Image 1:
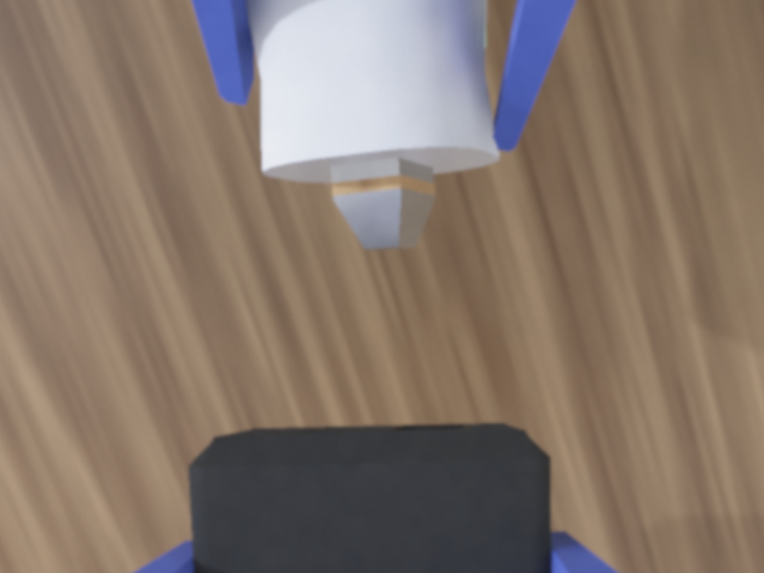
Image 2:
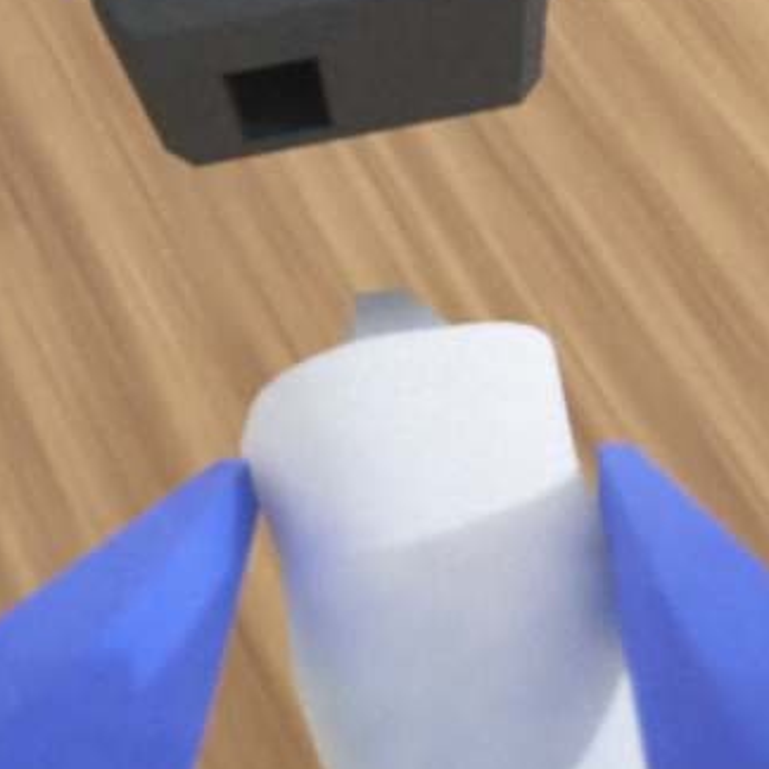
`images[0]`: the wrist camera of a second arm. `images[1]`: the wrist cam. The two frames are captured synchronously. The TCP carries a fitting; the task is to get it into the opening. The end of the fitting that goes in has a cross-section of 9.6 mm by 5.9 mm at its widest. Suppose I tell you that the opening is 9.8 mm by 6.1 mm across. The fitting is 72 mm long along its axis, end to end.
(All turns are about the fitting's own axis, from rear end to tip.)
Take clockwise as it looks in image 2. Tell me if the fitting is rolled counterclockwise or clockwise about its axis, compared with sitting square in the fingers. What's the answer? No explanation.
clockwise

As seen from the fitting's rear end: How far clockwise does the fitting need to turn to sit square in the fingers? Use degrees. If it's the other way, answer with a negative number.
-17

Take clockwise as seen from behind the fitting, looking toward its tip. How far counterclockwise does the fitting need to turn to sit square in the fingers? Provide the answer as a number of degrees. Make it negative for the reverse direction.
+17
